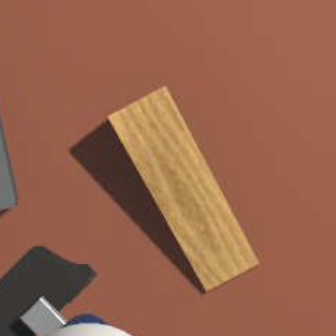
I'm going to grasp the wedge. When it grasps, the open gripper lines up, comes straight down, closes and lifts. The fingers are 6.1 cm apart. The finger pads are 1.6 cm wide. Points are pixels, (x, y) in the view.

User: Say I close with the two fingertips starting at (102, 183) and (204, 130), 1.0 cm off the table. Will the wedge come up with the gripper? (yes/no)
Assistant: yes
